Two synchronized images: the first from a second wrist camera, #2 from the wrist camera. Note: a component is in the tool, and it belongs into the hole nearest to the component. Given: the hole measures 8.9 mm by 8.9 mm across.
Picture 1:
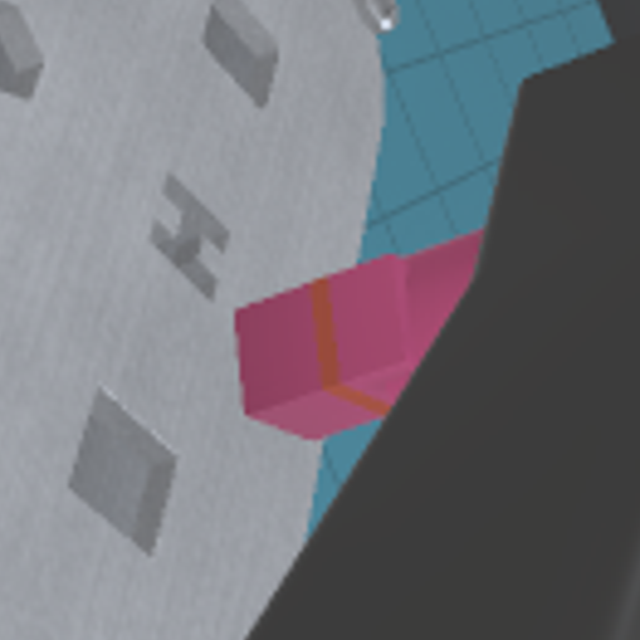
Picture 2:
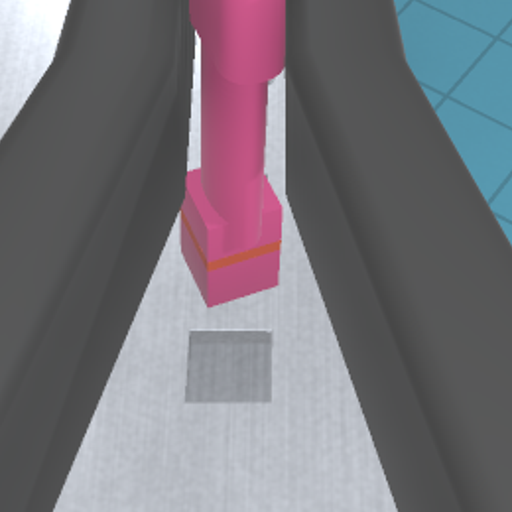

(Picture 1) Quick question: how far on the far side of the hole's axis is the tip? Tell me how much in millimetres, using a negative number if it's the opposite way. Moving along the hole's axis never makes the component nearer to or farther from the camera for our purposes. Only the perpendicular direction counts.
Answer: +3.1
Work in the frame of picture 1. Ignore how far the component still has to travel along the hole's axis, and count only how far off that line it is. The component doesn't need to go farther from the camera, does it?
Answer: No, it doesn't.
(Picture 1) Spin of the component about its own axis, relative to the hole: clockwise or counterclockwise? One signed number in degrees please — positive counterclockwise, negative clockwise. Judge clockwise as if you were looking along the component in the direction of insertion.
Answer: +23
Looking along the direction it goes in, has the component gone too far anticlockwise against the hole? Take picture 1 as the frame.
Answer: Yes
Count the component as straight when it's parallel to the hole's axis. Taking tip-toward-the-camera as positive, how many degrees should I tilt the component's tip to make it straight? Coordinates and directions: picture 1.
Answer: -2 degrees
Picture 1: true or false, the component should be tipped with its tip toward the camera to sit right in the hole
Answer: false
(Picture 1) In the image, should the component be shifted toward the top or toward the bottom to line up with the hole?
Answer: Toward the bottom
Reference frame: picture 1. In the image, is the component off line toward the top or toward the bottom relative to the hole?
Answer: Toward the top
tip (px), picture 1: [270, 377]
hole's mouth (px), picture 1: [126, 471]
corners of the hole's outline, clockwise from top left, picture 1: [99, 384], [179, 456], [154, 558], [69, 487]
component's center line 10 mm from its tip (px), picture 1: [395, 333]
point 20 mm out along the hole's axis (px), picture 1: [371, 387]
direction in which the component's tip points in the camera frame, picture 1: [-0.91, 0.32, 0.25]
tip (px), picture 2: [229, 270]
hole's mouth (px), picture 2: [229, 365]
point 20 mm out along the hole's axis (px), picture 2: [227, 250]
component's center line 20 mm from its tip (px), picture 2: [232, 138]
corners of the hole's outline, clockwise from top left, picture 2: [189, 329], [271, 330], [270, 402], [185, 401]
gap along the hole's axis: 11.2 mm
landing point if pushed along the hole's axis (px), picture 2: [230, 332]
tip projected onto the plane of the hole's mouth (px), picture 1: [139, 423]
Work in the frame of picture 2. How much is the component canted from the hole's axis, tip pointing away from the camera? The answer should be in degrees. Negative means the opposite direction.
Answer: -2
